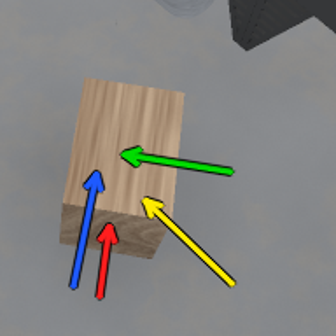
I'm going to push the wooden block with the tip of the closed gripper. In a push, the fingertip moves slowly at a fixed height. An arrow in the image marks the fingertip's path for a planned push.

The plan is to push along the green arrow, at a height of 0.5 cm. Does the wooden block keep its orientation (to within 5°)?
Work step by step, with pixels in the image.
The push goes from [230, 171] to [124, 154].
In the image, it goes mostly left.
The center of mass is at [119, 171]. Projected to the push's height, it's at [114, 187].
The push's line passes above the center of mass.
Pushing left, above the center of mass, turns it counterclockwise.
Answer: No.
